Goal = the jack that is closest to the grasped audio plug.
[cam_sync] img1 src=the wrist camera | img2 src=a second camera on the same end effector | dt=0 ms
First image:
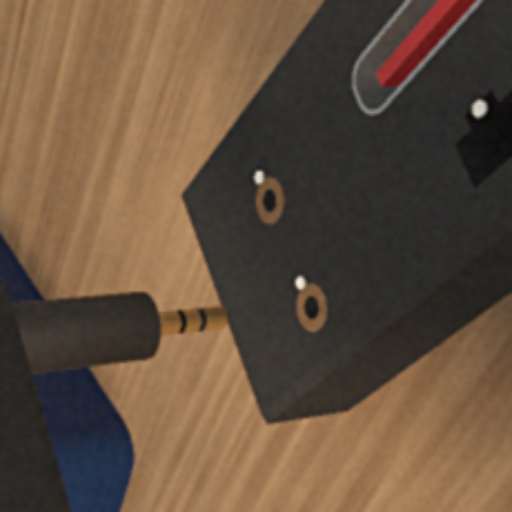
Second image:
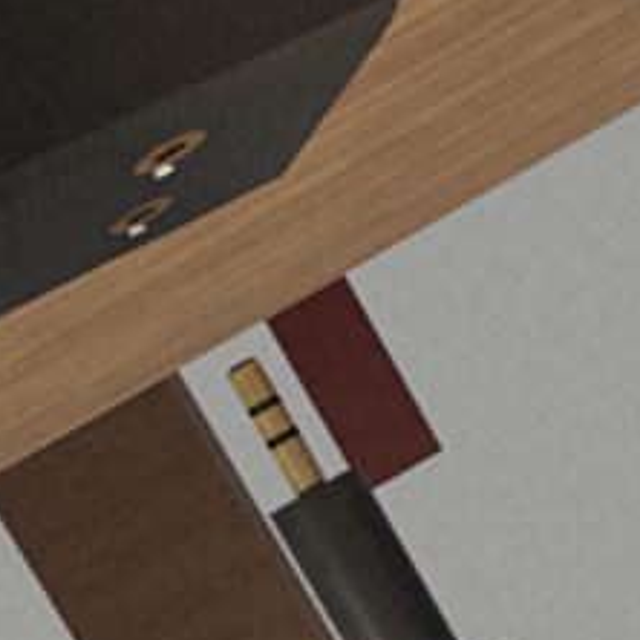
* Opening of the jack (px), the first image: (311, 307)
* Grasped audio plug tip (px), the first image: (224, 317)
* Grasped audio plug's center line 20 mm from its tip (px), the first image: (107, 329)
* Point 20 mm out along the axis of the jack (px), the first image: (209, 318)
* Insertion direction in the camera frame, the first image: [0.89, -0.14, 0.43]
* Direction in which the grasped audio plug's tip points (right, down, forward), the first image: [0.89, -0.14, 0.43]
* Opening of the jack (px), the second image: (169, 152)
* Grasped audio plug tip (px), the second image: (239, 363)
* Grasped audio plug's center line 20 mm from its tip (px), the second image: (343, 542)
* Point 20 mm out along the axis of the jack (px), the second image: (274, 334)
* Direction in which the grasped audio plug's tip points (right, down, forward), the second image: [-0.49, -0.86, -0.14]
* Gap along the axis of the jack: 21.1 mm
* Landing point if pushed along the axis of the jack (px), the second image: (125, 166)
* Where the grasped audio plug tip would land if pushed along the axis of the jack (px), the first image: (334, 305)
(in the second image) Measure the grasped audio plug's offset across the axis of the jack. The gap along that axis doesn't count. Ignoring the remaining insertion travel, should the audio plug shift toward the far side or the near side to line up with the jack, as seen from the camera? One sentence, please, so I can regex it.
It should shift toward the far side.
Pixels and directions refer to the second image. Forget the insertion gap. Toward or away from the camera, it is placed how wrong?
Too much toward the camera
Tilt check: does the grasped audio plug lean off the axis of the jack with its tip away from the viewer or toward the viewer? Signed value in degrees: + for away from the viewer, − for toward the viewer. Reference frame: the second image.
0
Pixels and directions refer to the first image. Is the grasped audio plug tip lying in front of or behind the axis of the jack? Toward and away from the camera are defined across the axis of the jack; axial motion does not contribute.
In front
